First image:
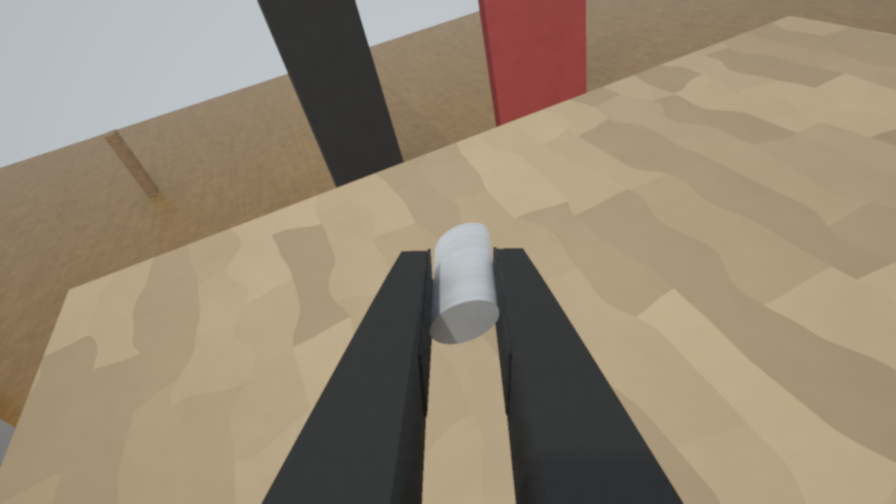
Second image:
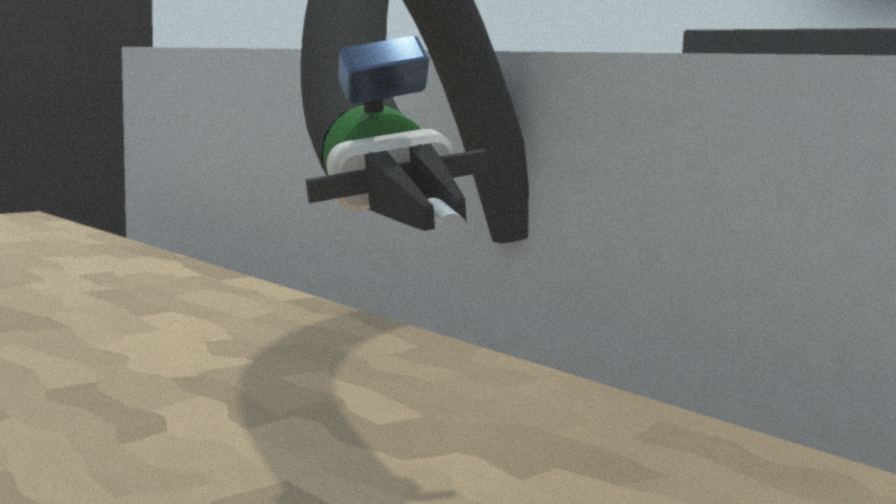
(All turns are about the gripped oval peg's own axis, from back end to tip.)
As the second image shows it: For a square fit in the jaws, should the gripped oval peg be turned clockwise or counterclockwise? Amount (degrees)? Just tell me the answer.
counterclockwise, 30 deg
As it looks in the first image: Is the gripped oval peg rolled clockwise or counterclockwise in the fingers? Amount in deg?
counterclockwise, 30 deg
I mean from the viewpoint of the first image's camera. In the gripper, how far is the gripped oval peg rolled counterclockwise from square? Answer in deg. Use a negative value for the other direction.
30
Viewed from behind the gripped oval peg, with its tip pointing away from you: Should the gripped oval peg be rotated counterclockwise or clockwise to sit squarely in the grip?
clockwise
